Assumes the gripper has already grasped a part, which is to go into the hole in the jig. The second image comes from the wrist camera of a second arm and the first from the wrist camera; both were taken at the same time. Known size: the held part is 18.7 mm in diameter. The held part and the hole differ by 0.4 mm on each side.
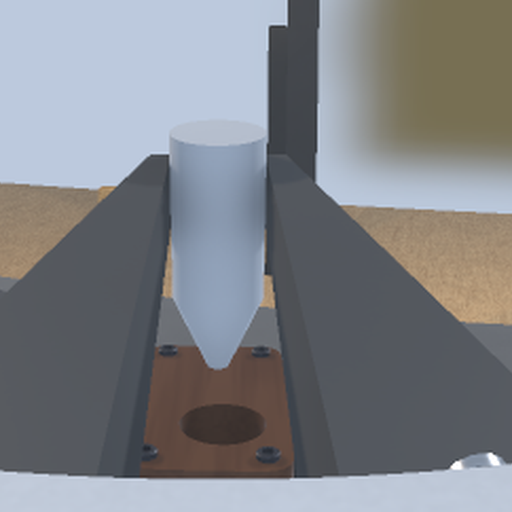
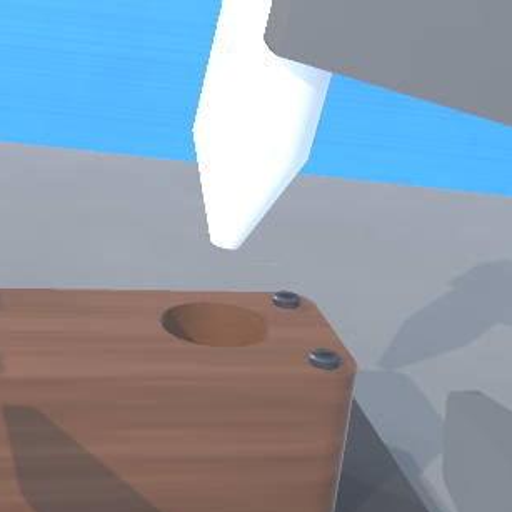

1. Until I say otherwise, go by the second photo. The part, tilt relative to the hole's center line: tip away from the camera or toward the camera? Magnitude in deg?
2 deg toward

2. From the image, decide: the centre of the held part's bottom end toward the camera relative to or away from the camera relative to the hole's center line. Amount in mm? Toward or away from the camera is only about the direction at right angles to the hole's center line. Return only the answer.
1.2 mm toward

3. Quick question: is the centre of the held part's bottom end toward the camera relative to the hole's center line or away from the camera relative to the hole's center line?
toward

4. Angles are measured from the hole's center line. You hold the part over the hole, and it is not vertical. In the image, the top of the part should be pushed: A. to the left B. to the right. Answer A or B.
A
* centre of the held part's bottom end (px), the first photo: x=218, y=363
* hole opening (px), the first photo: x=222, y=423
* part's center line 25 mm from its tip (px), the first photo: x=218, y=259
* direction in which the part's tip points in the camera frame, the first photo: [0.00, 0.96, 0.29]
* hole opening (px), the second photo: x=216, y=323
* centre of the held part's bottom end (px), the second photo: x=224, y=243
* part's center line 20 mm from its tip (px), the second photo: x=255, y=124
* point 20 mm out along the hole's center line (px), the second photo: x=227, y=211
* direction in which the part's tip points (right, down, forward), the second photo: [-0.24, 0.88, 0.41]
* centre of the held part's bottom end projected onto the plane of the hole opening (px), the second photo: x=216, y=326
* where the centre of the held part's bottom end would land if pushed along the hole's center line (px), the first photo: x=217, y=422

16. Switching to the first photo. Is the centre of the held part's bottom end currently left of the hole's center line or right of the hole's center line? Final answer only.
left

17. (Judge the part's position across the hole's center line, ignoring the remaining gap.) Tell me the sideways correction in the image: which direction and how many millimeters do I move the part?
Right, 1.2 mm

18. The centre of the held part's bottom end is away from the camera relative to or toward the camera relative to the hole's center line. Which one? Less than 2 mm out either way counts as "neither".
neither
